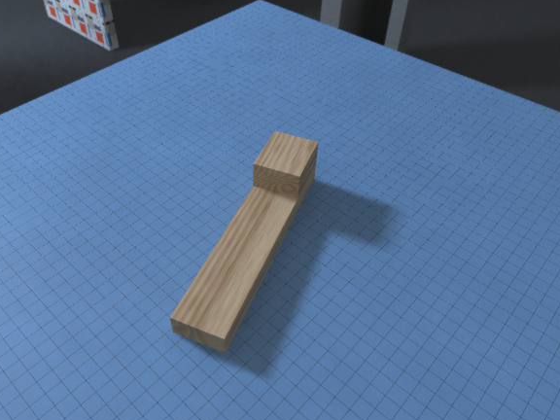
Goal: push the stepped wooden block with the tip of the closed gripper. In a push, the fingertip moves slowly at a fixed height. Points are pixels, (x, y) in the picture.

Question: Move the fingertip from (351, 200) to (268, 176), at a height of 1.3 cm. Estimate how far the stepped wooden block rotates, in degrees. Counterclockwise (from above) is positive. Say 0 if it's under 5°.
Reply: 24
